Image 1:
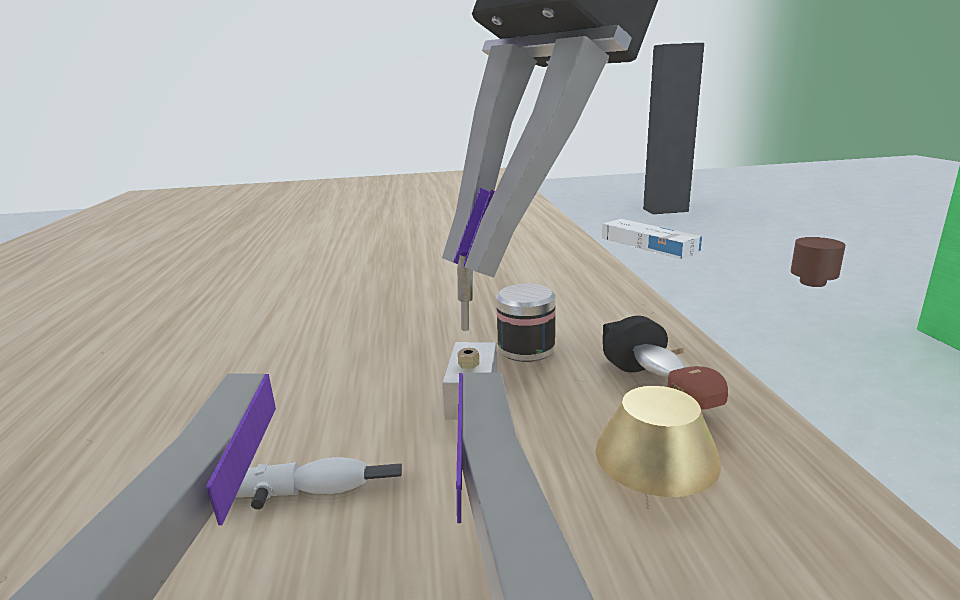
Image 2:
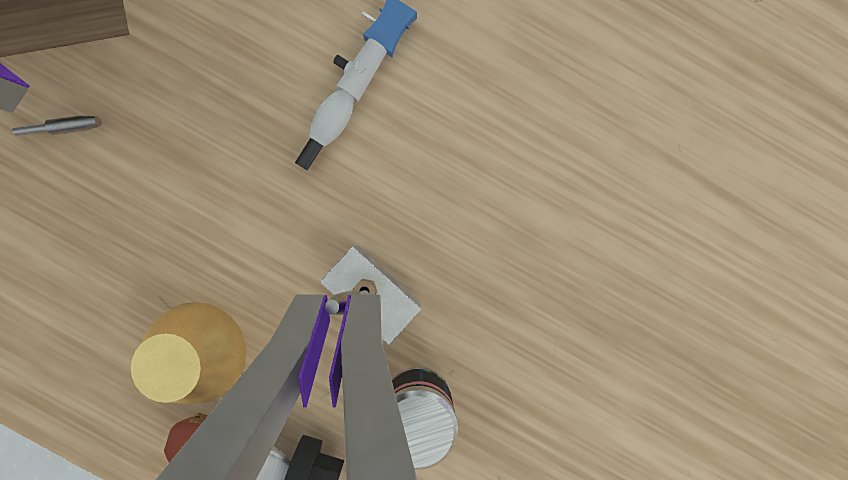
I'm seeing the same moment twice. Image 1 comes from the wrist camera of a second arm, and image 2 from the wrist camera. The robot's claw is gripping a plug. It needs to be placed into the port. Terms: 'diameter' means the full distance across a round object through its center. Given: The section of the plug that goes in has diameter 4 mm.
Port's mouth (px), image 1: (468, 352)
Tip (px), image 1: (465, 329)
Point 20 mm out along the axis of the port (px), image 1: (466, 315)
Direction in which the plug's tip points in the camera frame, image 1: [-0.01, 0.87, 0.49]
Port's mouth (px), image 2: (364, 291)
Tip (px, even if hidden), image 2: (365, 295)
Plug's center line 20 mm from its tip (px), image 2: (351, 300)
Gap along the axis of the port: 11.6 mm
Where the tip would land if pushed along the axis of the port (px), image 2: (368, 291)
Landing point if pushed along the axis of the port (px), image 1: (466, 350)
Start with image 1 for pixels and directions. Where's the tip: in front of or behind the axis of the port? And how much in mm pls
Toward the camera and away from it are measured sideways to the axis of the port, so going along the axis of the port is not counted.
1.4 mm behind
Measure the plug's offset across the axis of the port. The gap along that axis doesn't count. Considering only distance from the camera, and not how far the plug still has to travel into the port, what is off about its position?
It is too far from the camera
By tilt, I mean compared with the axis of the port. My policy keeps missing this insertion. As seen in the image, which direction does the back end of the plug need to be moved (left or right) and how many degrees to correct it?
Left, 3 degrees
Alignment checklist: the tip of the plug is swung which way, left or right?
left
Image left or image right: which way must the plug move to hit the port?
Image right
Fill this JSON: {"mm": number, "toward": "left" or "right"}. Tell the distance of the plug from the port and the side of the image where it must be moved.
{"mm": 1.0, "toward": "right"}
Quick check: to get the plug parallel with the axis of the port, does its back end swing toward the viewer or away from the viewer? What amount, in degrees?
8° away
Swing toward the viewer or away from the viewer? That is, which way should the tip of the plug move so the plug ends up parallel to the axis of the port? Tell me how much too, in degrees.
8° toward
